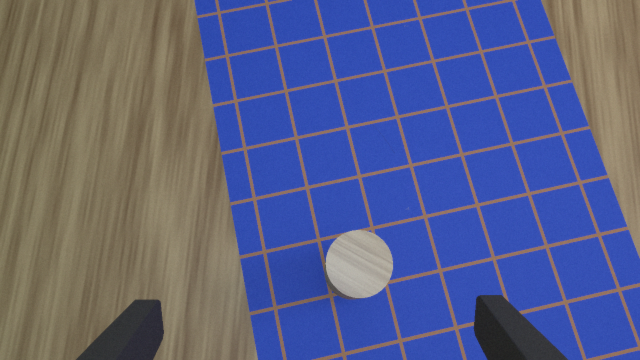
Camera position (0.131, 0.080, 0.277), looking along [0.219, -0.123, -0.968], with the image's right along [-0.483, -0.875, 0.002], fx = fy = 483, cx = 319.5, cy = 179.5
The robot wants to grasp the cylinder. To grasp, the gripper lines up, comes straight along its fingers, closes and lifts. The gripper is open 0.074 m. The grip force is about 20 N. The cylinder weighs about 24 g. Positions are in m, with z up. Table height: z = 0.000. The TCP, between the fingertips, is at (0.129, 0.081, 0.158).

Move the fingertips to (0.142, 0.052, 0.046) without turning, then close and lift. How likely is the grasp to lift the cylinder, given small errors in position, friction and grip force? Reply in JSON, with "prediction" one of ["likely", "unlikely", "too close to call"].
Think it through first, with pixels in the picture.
Open fingertips: (281, 254) and (437, 252)
Their height above the table: 0.046 m
Way in: clear.
The fingers overlap it by 0.014 m from their tips.
Width at the pads: 0.030 m
Once gripped, the pads press on it head-on.
Weight: about 24 g
Center of mass: (354, 268)
The pads can hold that.
Answer: {"prediction": "likely"}

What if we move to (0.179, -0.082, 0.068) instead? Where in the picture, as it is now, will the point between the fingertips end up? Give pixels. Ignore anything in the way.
(563, 47)

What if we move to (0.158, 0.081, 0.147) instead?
(267, 216)
